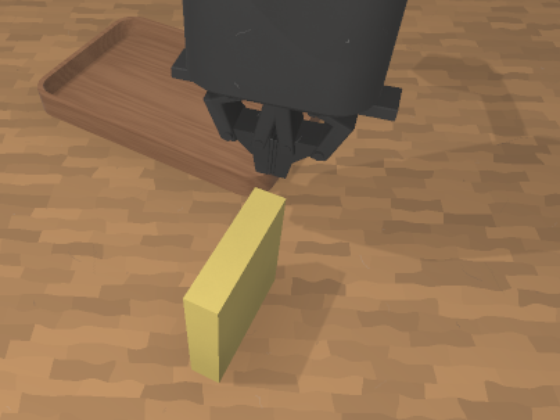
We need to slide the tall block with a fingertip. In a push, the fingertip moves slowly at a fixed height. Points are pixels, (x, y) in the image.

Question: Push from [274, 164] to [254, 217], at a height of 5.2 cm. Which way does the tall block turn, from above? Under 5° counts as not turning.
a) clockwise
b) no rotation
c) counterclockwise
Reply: b
